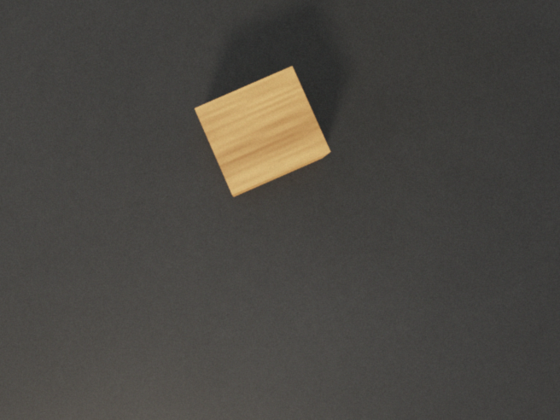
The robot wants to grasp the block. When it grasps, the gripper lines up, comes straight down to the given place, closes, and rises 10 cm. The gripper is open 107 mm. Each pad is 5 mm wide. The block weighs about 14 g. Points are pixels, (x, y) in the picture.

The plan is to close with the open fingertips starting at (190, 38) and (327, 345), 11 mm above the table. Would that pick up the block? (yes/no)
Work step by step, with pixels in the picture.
Way in: clear.
The fingers overlap it by 14 mm from their tips.
Width at the pads: 29 mm
Once gripped, the pads press on it about 10° from head-on.
Weight: about 14 g
Center of mass: (261, 134), 8 mm horizontally from the middle of where it's gripped
The pads can hold that.
Answer: yes
